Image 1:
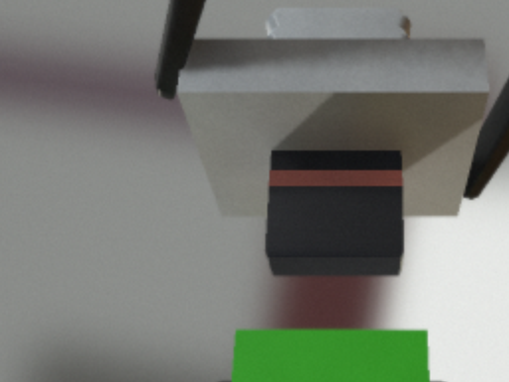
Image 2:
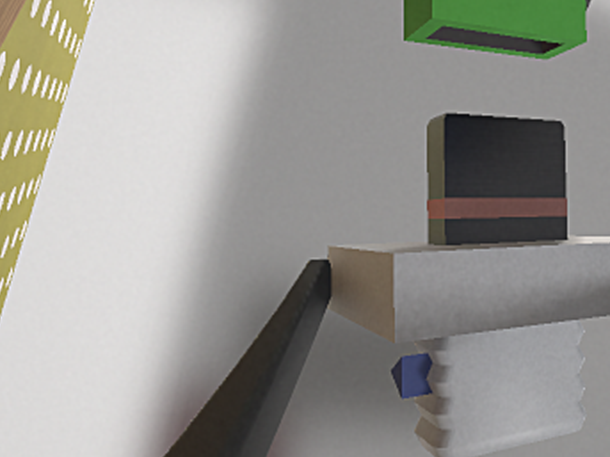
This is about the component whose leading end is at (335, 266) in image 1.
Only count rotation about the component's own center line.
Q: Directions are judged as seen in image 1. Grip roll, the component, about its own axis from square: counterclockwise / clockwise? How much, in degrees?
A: counterclockwise, 30°
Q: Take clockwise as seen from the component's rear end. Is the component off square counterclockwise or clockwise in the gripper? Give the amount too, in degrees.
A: clockwise, 30°
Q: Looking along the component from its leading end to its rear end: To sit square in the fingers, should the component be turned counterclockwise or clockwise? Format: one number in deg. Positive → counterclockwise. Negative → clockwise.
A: -30
